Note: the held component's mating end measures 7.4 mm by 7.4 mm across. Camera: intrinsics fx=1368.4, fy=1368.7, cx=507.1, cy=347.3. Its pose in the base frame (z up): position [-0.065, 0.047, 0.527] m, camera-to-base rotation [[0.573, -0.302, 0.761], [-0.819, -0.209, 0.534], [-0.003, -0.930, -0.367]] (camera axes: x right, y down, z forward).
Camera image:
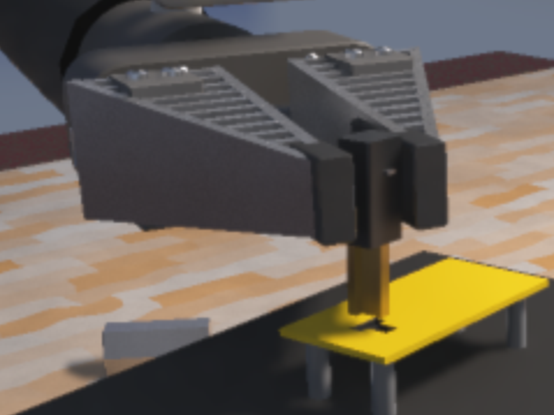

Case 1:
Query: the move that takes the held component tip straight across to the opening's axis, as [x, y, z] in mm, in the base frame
[1.3, -0.3, 0.0]
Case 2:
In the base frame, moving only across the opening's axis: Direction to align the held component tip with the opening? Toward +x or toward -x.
+x
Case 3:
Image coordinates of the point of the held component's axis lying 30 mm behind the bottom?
[370, 176]
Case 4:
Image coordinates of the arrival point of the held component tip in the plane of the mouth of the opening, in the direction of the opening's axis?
[372, 328]
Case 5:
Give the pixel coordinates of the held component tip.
[371, 313]
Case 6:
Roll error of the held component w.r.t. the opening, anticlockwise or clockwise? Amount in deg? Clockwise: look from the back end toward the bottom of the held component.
Hard to tell from this view: probably between 7° clockwise and 25° anticlockwise. I'd look again from closer, or from another side.
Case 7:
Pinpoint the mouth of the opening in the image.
[377, 326]
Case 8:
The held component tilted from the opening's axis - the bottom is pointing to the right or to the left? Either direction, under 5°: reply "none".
none
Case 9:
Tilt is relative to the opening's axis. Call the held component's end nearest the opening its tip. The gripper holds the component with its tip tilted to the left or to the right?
The tip is tilted to the left.
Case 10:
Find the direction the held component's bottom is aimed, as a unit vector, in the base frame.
[-0.05, 0.00, -1.00]
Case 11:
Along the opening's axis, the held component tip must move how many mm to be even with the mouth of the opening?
3.4 mm
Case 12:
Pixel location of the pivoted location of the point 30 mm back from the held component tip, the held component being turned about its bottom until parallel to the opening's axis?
[366, 177]
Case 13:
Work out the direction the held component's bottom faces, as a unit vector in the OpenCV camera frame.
[-0.02, 0.94, 0.33]
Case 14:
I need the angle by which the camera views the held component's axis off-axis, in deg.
72°
